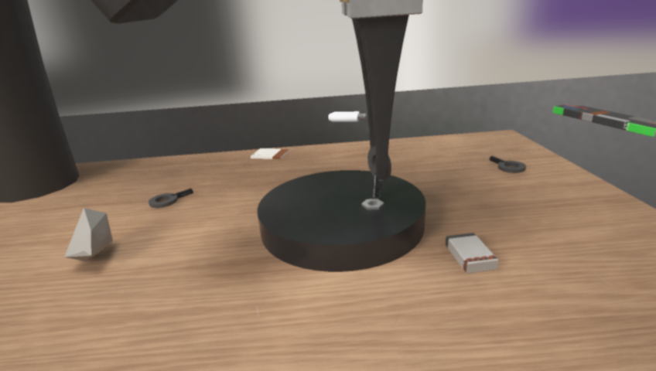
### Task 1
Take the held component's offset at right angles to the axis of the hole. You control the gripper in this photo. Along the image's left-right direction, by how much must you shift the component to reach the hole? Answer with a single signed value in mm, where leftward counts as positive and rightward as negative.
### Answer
+2.6 mm

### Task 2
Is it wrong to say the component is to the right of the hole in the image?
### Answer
No

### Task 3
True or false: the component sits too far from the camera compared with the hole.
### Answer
True

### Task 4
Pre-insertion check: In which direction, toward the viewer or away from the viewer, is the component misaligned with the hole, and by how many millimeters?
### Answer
Away from the viewer, 6.3 mm

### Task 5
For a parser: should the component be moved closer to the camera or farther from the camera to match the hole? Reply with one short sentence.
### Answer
It should be moved closer to the camera.
